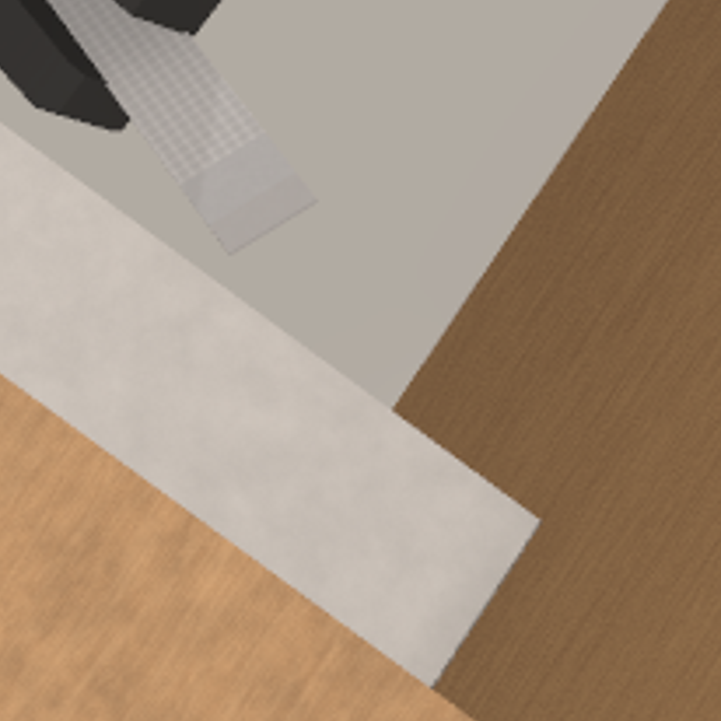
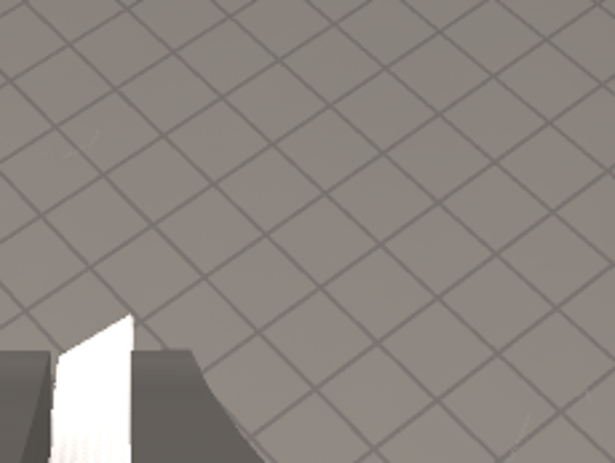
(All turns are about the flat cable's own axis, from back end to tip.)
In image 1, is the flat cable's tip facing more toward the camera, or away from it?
Toward
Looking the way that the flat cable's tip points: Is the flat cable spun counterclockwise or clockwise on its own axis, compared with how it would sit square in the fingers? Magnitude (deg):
31° counterclockwise
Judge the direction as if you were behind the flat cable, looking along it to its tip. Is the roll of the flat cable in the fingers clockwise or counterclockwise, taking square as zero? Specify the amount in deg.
31° counterclockwise
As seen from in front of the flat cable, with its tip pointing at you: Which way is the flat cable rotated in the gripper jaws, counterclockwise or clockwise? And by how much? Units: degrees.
31° clockwise
